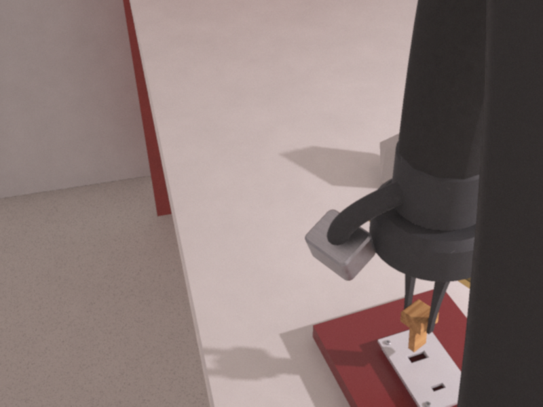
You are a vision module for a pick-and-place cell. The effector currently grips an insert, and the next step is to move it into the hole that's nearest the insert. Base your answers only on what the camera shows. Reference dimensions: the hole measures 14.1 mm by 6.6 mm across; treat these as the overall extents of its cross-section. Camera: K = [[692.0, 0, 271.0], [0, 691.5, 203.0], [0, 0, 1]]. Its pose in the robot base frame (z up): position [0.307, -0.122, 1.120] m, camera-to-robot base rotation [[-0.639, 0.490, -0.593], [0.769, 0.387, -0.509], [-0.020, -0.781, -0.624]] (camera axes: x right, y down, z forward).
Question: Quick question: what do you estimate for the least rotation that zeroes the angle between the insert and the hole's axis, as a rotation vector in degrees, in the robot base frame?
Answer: [-3, -1, 0]
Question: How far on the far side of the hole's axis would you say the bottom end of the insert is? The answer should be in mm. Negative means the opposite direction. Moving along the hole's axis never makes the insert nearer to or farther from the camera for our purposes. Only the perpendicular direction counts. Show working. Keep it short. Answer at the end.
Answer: Bottom at x=417, y=345, hole at x=417, y=356
Gap along the axis ≈ 11.5 mm
Pushed straight in, it lands at x=415, y=355
Its miss has a component of 0.4 px to the far side
Scale that way ≈ 1.04 px/mm
Offset = 0.4 / 1.04 = 0.4 mm
So: 0.4
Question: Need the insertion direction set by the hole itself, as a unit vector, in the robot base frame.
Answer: [0.00, 0.00, -1.00]
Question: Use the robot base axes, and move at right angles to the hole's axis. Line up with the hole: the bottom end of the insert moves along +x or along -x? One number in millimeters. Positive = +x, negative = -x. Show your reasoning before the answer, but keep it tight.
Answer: Move right ≈ 1.7 mm, along [-0.39, 0.92, 0.00]
Move to the far side ≈ -0.4 mm, along [-0.92, -0.39, 0.00]
x: 1.7 × -0.39 + -0.4 × -0.92 = -0.3 mm
So: -0.3
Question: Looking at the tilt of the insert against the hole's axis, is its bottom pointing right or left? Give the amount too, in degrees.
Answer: 3° right
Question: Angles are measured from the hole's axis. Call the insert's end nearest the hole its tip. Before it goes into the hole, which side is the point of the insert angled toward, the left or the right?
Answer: It's angled toward the right.
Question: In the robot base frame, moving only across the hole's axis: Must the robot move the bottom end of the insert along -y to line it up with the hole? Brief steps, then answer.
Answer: Move right ≈ 1.7 mm, along [-0.39, 0.92, 0.00]
Move to the far side ≈ -0.4 mm, along [-0.92, -0.39, 0.00]
y: 1.7 × 0.92 + -0.4 × -0.39 = 1.7 mm
So: no
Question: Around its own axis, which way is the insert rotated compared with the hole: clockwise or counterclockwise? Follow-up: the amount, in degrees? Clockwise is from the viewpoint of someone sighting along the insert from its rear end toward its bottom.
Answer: 19° counterclockwise
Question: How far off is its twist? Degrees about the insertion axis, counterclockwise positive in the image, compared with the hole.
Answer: +19
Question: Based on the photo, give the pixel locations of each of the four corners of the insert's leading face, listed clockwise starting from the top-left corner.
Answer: x=408, y=348, x=420, y=338, x=426, y=343, x=414, y=352
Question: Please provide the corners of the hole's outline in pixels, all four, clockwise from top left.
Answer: x=407, y=356, x=423, y=350, x=428, y=357, x=411, y=362
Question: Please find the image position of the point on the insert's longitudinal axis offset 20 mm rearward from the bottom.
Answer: x=418, y=326
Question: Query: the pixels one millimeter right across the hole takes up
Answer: 1.4
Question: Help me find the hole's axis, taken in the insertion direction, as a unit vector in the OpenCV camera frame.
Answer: [0.02, 0.78, 0.62]
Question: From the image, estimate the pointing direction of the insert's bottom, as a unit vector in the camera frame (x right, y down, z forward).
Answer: [0.07, 0.80, 0.60]
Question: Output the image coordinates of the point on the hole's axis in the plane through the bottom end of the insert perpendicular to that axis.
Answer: x=419, y=346
